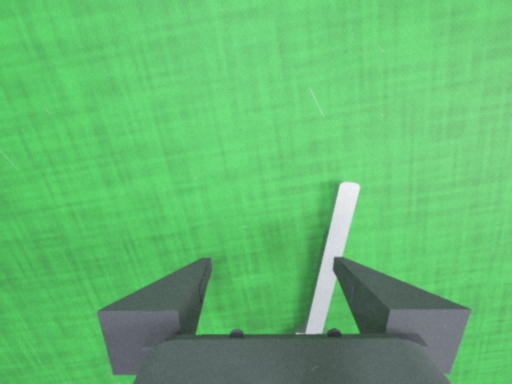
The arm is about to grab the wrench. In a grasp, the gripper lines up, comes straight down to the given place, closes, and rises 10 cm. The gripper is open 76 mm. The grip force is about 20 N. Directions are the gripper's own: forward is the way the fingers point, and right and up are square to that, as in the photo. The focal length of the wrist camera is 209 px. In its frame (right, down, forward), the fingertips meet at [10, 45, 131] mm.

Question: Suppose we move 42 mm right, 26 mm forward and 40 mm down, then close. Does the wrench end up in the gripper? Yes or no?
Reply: Yes
